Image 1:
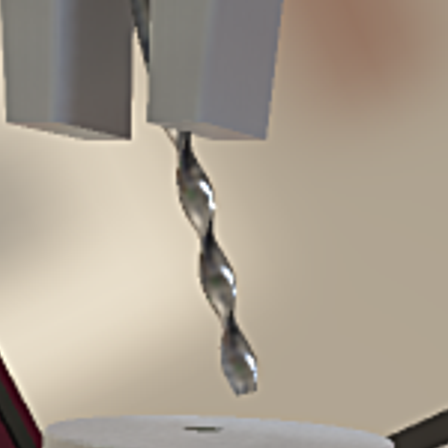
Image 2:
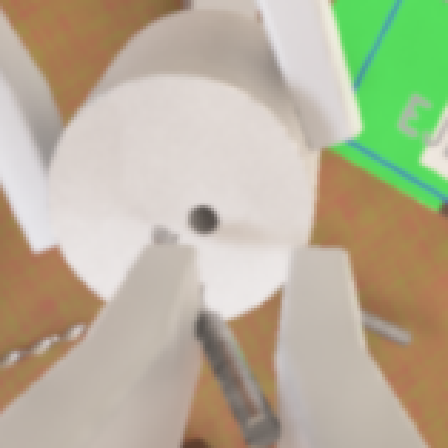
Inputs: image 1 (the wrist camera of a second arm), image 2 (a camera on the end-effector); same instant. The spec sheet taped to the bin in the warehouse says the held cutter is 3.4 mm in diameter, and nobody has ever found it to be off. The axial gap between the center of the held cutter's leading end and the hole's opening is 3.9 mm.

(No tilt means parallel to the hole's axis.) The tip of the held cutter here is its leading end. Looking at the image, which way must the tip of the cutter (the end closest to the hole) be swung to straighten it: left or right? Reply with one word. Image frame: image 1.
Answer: left
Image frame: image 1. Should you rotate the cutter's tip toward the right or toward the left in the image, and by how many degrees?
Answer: Toward the left, 17°
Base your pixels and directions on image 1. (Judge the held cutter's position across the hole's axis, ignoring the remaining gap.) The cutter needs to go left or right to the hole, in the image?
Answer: Left
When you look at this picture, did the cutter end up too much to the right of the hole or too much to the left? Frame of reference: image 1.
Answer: right
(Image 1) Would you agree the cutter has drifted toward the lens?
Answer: Yes
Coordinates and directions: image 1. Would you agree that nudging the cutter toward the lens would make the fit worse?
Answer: Yes
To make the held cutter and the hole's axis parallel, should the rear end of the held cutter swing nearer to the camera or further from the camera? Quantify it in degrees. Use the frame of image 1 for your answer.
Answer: nearer, 6 deg
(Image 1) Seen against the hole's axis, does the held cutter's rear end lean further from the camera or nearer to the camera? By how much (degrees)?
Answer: further, 6 deg
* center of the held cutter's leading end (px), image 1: (246, 393)
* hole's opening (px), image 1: (202, 428)
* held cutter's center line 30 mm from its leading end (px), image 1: (171, 96)
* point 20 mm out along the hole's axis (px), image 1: (210, 227)
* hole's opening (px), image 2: (203, 220)
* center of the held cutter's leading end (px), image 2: (163, 233)
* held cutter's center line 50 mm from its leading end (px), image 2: (251, 410)
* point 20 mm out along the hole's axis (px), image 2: (183, 284)
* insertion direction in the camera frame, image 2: [0.05, -0.37, 0.93]
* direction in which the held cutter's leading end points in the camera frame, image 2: [-0.25, -0.32, 0.91]
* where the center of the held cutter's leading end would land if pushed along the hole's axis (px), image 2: (168, 222)
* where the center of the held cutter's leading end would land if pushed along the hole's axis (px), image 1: (244, 432)
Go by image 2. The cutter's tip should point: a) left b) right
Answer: b
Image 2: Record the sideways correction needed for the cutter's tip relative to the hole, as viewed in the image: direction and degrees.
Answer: Right, 15°
